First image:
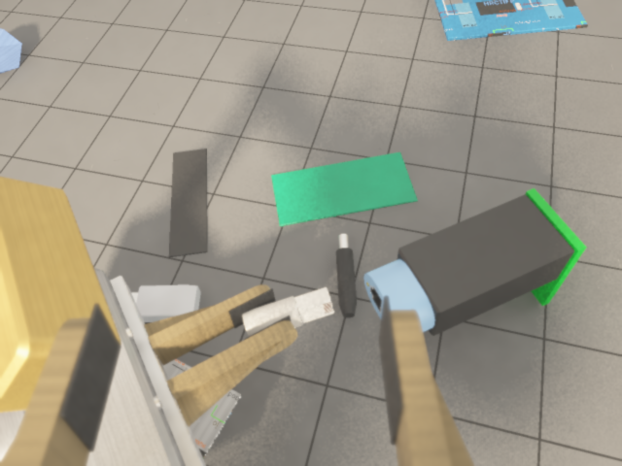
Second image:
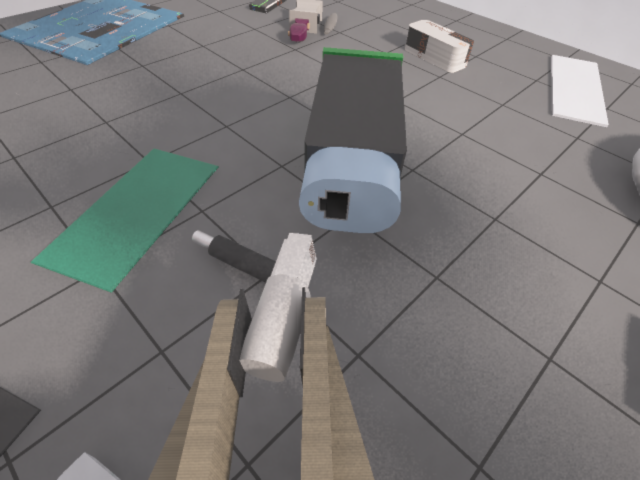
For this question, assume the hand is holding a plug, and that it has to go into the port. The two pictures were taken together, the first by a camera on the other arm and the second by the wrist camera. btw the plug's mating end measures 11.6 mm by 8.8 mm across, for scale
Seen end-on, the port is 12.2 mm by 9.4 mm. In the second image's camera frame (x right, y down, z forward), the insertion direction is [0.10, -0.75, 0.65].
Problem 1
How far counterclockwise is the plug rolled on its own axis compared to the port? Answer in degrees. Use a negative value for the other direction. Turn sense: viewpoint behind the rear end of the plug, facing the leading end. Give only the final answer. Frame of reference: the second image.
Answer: 9

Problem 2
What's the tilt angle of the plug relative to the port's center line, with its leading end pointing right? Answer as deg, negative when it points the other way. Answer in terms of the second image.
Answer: 7

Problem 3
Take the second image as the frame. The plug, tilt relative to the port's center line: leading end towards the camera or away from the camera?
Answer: Towards

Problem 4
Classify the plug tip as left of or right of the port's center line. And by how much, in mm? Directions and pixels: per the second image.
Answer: Left, 9 mm
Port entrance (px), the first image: [377, 299]
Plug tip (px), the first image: [330, 300]
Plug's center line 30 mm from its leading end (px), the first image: [266, 321]
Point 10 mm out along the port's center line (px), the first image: [356, 308]
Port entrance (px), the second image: [336, 205]
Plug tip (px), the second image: [303, 245]
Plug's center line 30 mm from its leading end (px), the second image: [273, 337]
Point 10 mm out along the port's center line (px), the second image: [334, 227]
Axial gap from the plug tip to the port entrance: 19 mm
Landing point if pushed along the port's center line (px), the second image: [311, 202]
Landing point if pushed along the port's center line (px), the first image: [368, 283]

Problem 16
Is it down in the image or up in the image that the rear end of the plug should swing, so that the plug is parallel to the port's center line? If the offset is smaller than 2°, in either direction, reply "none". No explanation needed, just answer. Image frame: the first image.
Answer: Down
